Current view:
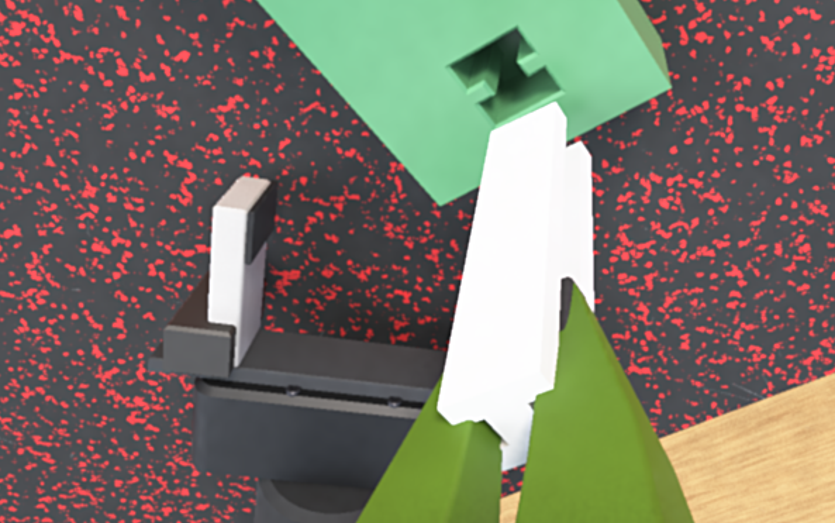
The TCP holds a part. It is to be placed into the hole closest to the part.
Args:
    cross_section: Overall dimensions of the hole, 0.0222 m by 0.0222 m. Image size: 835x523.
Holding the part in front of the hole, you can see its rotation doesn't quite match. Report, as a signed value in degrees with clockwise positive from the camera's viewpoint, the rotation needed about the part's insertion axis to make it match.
-3.0 degrees
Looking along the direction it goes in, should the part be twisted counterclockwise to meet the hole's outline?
Yes.
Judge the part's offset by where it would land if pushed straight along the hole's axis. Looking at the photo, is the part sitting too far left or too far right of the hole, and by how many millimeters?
Too far right, 11.9 mm
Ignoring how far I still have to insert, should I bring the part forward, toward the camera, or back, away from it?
I should bring it forward.
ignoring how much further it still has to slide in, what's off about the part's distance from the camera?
it's too far
